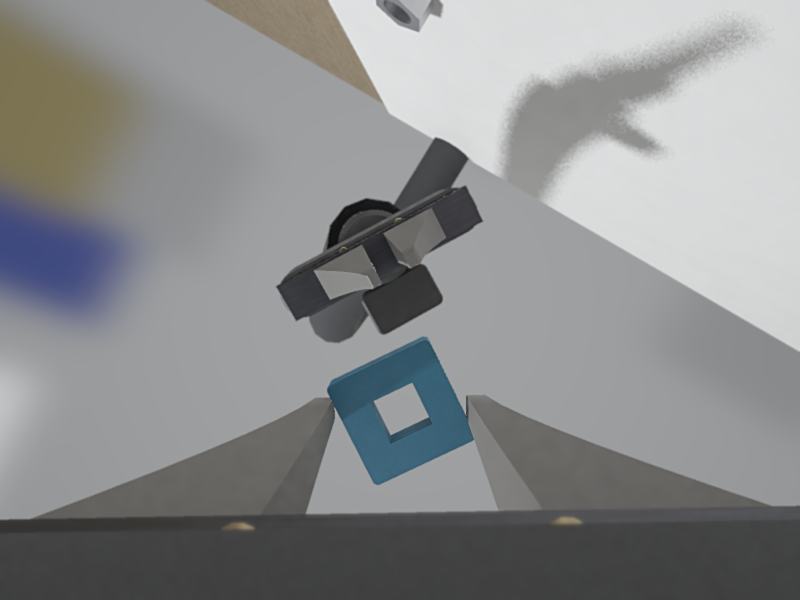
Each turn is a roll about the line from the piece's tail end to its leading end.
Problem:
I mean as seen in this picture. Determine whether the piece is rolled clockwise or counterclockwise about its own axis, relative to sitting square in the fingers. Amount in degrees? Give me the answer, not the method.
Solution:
25 deg counterclockwise

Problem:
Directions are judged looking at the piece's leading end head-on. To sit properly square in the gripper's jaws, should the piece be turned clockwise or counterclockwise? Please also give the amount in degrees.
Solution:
25 deg counterclockwise

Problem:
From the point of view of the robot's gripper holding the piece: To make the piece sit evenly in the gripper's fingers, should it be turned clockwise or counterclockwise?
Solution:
Clockwise
